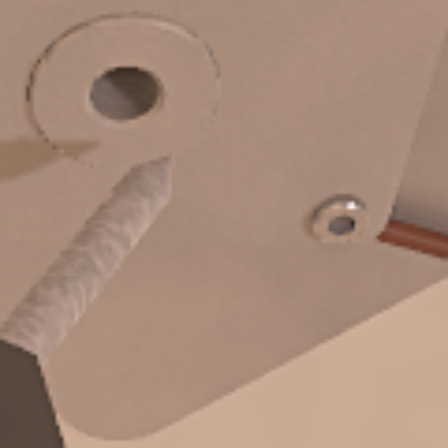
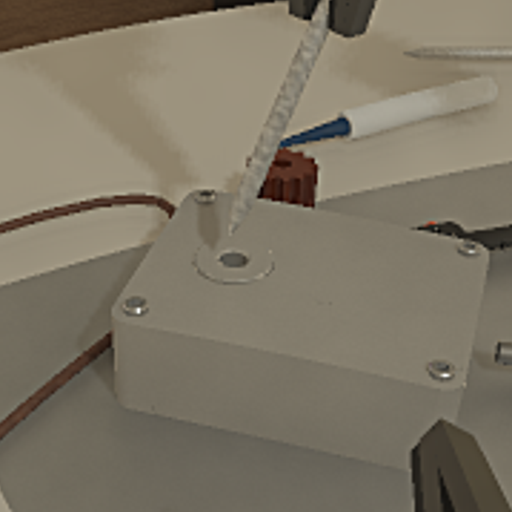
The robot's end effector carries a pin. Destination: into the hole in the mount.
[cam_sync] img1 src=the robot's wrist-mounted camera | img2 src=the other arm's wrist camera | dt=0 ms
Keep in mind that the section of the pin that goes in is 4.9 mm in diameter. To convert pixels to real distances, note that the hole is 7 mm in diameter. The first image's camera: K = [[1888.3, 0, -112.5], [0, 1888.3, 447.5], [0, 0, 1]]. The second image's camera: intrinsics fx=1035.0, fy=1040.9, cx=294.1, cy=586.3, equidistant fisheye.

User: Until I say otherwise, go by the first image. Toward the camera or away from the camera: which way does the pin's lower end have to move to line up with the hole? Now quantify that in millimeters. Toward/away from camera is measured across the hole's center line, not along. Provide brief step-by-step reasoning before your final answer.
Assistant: The first image: tip at x=169, y=159, hole at x=124, y=98
The second image: tip at x=229, y=234, hole at x=233, y=257
Let g be the gap along the axis, d the offset away from the first image's camera, and s the offset to the right in the first image
s ≈ 3.9 mm
In the first image it looks 6.4 mm out along the axis: 0.63 g + 0.78 d - 0.01 s = 6.4
In the second image it looks -1.2 mm across the axis (right is positive): -1.0 d - 0.06 s = -1.2
Solving: g = 9.0 mm, d = 1.0 mm
Answer: Toward, 1.0 mm
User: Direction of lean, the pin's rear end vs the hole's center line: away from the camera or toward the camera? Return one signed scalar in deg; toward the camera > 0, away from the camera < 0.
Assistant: 20
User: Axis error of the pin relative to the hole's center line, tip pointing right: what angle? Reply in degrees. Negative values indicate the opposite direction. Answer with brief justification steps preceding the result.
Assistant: Tip at x=169, y=159
30 mm back along its center line: x=65, y=289
If it were straight, that would be at x=193, y=379
The difference has a component of 117.0 px left
At about 11.42 px/mm, that's 117.0 / 11.42 = 10.2 mm
Its rear end leans asin(10.2 / 30) = 20° that way, so its tip points right
Answer: 20
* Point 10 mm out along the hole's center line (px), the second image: x=235, y=223
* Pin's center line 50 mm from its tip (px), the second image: x=314, y=38
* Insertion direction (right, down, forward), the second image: [-0.07, 0.62, 0.78]
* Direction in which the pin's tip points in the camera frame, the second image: [-0.39, 0.79, 0.47]
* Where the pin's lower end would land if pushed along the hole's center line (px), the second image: x=228, y=266
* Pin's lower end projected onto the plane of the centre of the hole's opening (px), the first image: x=163, y=101
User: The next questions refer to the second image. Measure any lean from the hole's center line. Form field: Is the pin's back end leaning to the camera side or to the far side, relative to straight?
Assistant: The back end leans 20° to the far side.
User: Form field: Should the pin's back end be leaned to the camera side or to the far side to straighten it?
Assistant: The back end should be leaned 20° to the camera side.
